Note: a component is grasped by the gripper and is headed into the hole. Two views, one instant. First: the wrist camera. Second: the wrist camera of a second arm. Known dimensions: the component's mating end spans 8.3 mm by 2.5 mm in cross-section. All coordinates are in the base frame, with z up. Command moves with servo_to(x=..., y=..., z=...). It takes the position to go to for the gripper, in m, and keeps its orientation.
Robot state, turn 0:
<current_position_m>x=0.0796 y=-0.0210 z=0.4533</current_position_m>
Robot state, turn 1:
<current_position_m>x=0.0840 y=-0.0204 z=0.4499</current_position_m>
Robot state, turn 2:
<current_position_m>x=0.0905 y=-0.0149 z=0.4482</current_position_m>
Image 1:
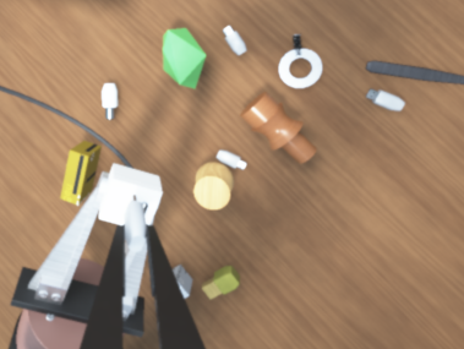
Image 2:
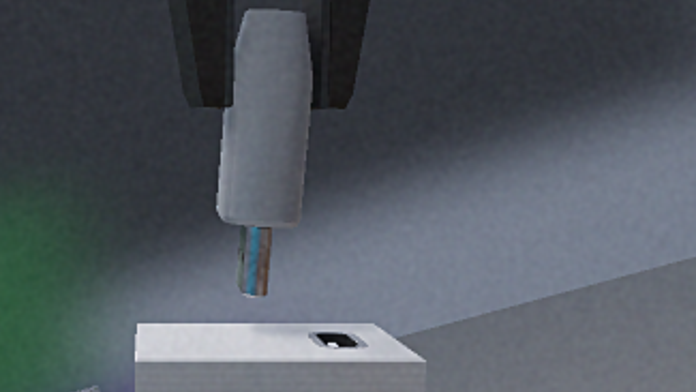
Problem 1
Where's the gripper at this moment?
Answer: x=0.0905 y=-0.0149 z=0.4482
